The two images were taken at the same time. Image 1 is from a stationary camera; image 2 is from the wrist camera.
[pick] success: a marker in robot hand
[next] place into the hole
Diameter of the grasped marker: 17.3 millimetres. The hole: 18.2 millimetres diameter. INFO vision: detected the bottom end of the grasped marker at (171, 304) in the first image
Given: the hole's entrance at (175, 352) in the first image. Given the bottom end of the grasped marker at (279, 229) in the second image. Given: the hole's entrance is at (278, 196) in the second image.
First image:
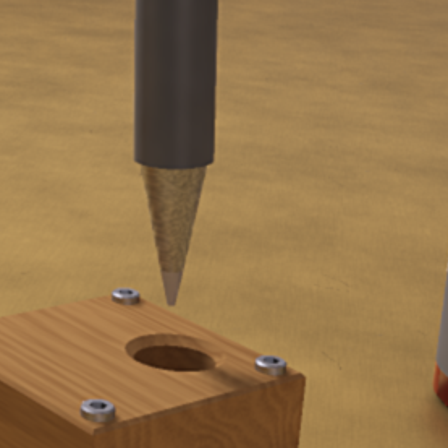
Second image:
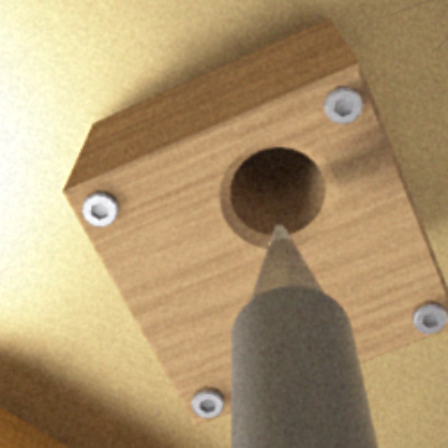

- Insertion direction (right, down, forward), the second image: [-0.02, -0.39, 0.92]
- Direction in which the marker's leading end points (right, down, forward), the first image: [0.00, 0.97, 0.23]
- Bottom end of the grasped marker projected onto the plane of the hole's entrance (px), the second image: (275, 205)
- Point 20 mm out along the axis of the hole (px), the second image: (286, 242)
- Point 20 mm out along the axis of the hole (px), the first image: (183, 265)

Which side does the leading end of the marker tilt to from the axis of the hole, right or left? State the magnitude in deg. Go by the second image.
Right, 1°

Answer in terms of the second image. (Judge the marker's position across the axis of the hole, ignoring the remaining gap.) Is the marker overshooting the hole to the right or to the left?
left

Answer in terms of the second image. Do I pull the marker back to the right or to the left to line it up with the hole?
right
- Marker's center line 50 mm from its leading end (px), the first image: (175, 77)

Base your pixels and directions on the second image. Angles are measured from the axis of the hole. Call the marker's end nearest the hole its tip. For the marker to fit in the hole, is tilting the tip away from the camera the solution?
Yes

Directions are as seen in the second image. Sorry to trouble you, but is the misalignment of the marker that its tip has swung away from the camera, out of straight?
No
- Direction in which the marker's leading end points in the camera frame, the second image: [-0.01, -0.45, 0.89]

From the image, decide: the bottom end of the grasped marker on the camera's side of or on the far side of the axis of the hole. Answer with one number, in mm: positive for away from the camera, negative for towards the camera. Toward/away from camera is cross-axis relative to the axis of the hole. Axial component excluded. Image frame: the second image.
2

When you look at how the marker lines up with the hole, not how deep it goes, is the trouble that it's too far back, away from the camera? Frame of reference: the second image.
Yes
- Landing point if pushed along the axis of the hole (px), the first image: (167, 351)

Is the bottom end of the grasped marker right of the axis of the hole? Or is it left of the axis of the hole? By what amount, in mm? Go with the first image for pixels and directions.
Left, 2 mm
